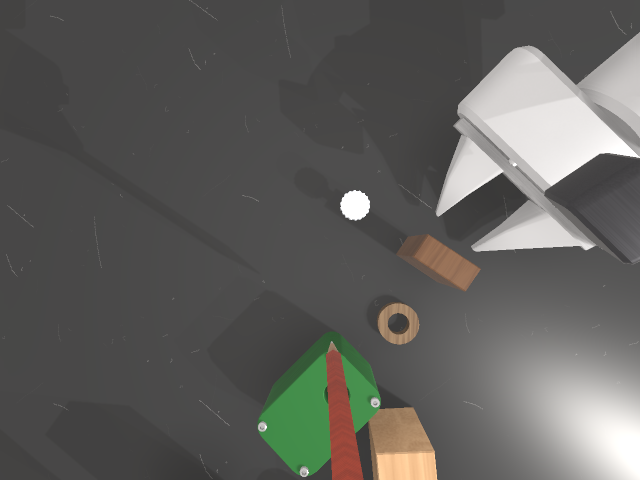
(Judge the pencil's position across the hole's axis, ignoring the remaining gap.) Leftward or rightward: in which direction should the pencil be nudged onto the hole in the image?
Rightward
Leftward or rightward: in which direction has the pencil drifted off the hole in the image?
Leftward
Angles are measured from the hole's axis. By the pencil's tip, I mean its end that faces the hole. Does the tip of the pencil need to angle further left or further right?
Further right
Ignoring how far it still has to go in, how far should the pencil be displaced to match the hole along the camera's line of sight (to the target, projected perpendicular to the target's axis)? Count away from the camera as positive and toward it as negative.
+33 mm
